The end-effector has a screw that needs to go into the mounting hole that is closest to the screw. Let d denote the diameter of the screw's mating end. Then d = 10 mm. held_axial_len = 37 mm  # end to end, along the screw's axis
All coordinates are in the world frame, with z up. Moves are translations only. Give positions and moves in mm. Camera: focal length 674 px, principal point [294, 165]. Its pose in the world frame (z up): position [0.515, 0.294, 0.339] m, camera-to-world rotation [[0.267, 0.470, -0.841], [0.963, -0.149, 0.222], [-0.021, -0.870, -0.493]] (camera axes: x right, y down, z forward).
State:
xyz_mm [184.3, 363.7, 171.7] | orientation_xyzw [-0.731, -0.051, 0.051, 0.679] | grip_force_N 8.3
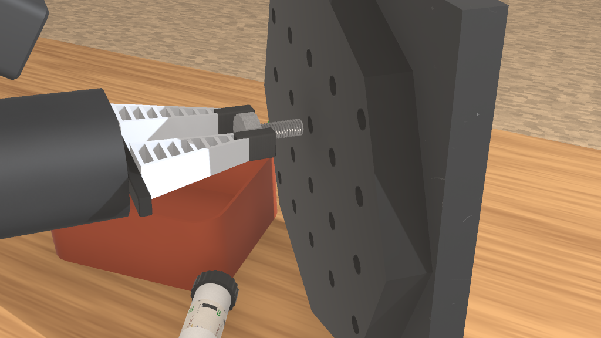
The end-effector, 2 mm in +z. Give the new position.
[184.3, 363.7, 173.7]
